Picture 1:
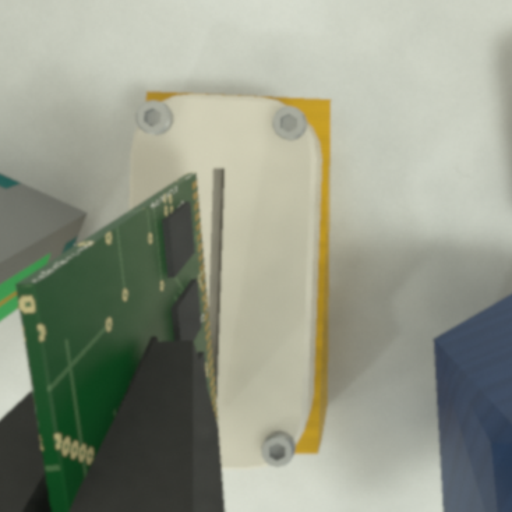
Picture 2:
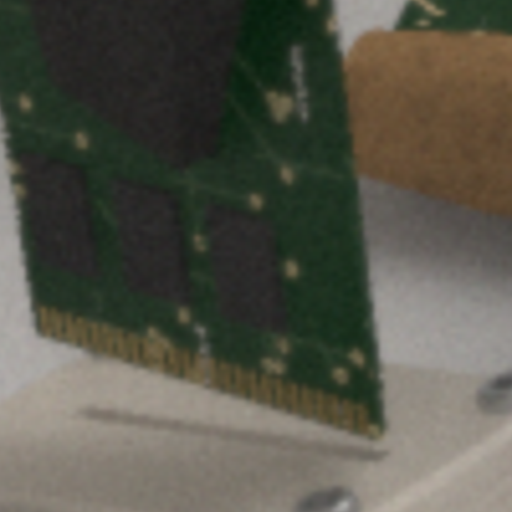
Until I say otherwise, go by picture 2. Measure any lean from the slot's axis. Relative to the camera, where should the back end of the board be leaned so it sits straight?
Away from the camera
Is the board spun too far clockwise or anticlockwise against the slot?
anticlockwise
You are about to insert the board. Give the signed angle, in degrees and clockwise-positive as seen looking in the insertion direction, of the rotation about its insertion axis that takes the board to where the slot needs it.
+4°
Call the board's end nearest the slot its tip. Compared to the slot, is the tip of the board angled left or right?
Left.
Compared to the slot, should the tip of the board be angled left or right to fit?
Right.
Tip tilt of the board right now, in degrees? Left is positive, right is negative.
+10°
